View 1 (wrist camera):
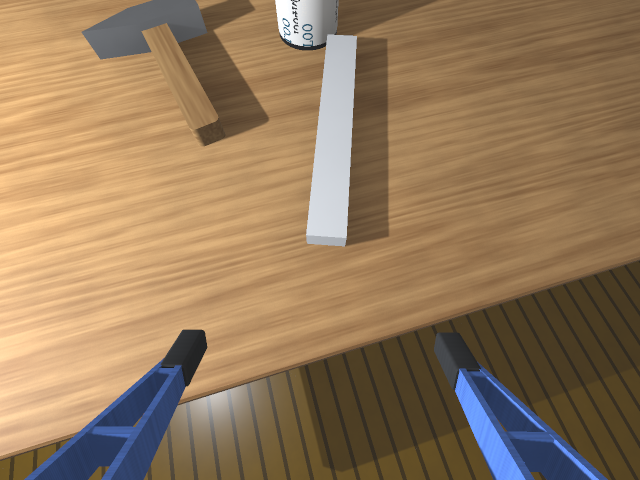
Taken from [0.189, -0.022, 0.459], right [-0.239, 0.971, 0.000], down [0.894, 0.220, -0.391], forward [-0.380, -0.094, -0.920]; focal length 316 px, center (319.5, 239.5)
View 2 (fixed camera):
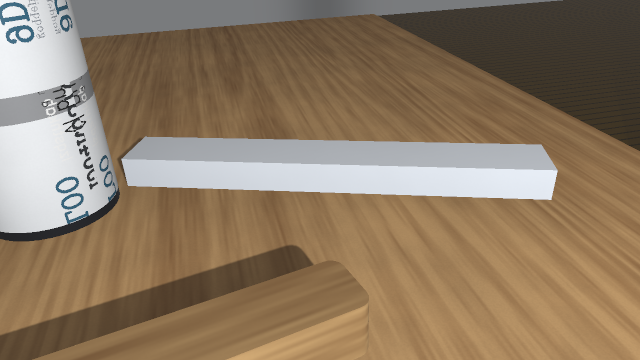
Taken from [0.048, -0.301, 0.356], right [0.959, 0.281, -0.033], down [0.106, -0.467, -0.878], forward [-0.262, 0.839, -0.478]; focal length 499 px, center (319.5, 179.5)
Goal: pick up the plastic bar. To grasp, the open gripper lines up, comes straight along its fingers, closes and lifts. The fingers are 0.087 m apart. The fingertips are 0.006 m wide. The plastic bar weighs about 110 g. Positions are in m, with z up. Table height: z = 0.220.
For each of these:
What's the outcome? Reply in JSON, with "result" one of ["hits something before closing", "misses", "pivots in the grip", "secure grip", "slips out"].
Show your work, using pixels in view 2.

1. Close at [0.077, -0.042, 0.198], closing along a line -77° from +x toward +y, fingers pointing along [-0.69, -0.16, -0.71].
Open fingertips: [527, 264] and [486, 180]
Their height above the table: -0.022 m
Way in: a finger hits the table at [597, 230].
Answer: {"result": "hits something before closing"}
